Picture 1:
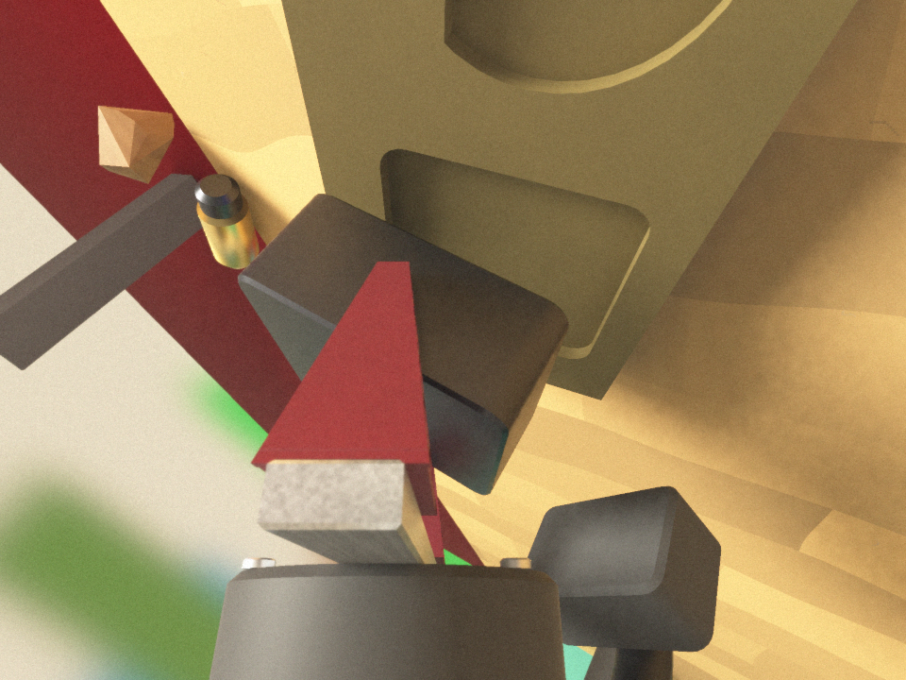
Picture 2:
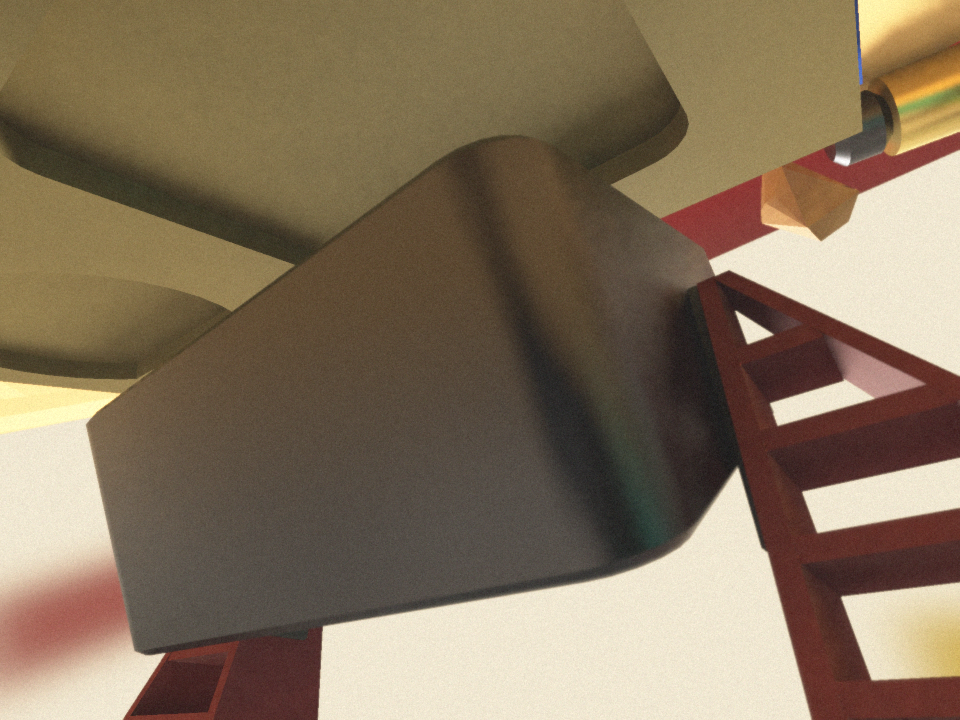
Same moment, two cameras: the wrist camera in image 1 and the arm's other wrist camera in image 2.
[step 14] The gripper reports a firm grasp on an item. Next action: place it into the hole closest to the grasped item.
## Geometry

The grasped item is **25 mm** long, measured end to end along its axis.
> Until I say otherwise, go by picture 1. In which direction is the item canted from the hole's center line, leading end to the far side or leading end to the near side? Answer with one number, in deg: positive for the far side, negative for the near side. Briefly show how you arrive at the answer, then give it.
If it were straight, the item would be seen about 58° from end-on
It's seen about 65° from end-on
Its back end leans 65 - 58 = 7° to the far side, so its leading end points to the near side
Final answer: -7
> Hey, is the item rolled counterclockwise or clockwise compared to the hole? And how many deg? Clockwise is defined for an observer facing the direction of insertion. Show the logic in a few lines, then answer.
Across its leading end, its midline runs from x=342, y=269 to x=545, y=376
Matched to the hole, that would run from x=342, y=269 to x=545, y=376
So it's rolled about 0°
Final answer: 0 degrees
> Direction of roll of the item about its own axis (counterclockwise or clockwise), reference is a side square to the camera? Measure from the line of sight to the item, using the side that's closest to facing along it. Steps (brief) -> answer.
Across its leading end, its midline runs from x=342, y=269 to x=545, y=376
Square to the camera, that would run from x=339, y=250 to x=534, y=388
So it's rolled about 18° counterclockwise
Final answer: Counterclockwise
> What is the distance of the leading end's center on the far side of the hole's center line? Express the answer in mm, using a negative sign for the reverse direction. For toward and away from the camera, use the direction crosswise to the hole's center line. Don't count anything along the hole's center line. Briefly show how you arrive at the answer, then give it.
Picture 1: leading end at x=438, y=320, hole at x=497, y=271
Picture 2: leading end at x=432, y=325, hole at x=377, y=144
Let g be the gap along the axis, d the offset away from picture 1's camera, and s the offset to the right in picture 1
s ≈ -9.2 mm
In picture 1 it looks 15.6 mm out along the axis: 0.77 g + 0.64 d + 0.03 s = 15.6
In picture 2 it looks 21.2 mm out along the axis: 0.77 g - 0.35 d - 0.53 s = 21.2
Solving: g = 21.0 mm, d = -0.5 mm
Final answer: -0.5
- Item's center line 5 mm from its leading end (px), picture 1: x=426, y=335
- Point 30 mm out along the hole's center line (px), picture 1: x=461, y=366
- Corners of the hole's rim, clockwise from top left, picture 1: x=377, y=142, x=660, y=213, x=584, y=363, x=394, y=307
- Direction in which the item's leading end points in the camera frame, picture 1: [0.51, -0.76, 0.40]
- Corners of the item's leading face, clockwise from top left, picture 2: x=79, y=424, x=497, y=115, x=701, y=250, x=414, y=384
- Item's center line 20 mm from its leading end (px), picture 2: x=484, y=480
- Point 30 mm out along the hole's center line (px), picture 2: x=400, y=380
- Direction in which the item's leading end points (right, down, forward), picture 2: [-0.32, -0.93, 0.16]
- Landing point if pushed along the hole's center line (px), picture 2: x=415, y=182
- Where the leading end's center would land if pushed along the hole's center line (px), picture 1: x=465, y=257
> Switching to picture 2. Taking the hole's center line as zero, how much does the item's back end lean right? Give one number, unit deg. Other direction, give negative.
+11
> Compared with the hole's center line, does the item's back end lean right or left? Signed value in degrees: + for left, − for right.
-11
